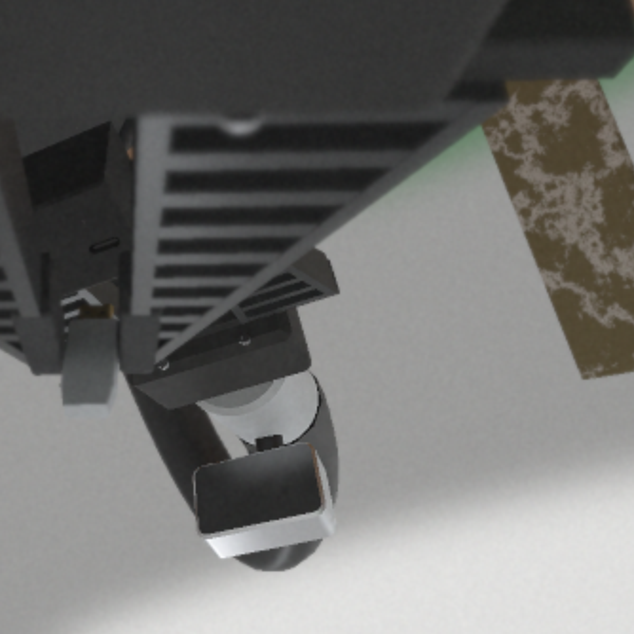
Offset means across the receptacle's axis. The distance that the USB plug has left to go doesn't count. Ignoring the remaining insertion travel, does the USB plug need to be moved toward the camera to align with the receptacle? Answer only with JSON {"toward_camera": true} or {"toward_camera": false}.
{"toward_camera": true}

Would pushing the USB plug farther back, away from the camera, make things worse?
Yes

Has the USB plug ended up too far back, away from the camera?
Yes

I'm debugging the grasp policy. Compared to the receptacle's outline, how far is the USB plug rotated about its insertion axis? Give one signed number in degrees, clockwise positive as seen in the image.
20.6°

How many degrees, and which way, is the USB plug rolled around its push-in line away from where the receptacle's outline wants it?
20.6° clockwise.

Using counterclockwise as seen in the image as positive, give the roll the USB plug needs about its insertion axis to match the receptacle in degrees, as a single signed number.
20.6
